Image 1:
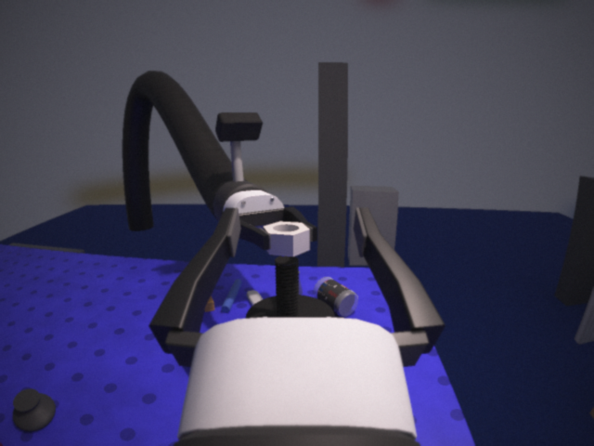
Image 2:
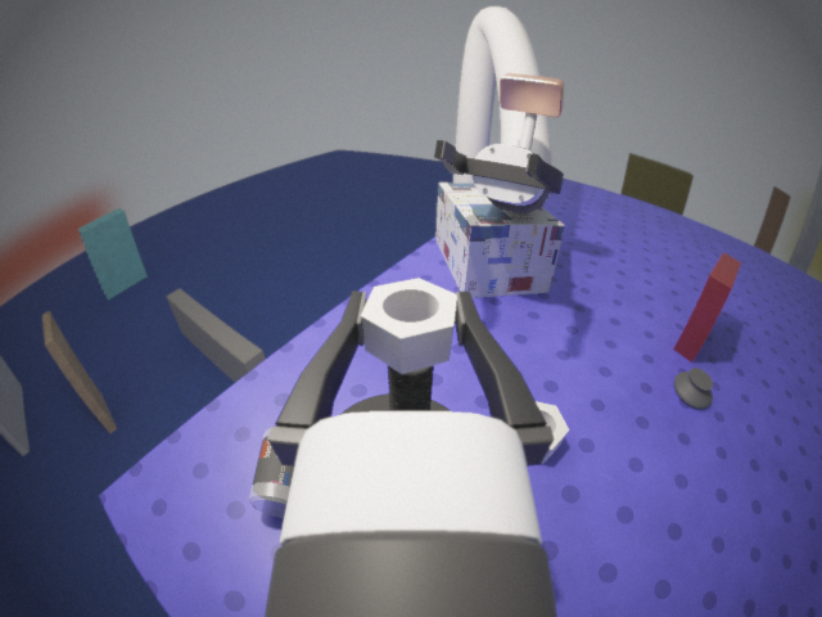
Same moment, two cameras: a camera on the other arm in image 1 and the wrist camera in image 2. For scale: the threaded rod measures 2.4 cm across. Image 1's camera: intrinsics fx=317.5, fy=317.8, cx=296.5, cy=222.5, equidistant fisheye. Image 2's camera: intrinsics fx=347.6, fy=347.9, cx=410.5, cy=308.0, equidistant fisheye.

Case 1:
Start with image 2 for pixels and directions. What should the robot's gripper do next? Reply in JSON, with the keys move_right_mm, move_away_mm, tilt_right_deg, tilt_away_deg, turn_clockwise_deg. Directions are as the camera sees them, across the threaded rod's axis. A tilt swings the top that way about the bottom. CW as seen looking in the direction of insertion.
{"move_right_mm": 0.1, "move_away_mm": 0.2, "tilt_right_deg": 0, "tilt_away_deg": 0, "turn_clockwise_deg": 0}
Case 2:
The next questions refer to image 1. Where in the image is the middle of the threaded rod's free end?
(286, 259)
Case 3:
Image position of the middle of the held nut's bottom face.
(286, 248)
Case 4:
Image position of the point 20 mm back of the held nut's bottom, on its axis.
(286, 228)
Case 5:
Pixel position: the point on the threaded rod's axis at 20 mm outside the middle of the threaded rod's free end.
(286, 239)
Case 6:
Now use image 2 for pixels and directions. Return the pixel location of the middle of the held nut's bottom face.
(410, 340)
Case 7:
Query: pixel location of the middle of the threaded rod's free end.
(410, 356)
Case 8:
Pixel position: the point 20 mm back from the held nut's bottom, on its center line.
(410, 305)
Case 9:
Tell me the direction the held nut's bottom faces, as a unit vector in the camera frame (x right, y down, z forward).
[0.00, 0.81, 0.59]
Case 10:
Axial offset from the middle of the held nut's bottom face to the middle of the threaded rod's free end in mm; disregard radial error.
11.1 mm
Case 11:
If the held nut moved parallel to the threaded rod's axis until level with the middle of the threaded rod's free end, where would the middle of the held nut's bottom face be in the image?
(410, 357)
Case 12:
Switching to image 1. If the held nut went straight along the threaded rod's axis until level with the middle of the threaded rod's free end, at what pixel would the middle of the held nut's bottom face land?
(286, 259)
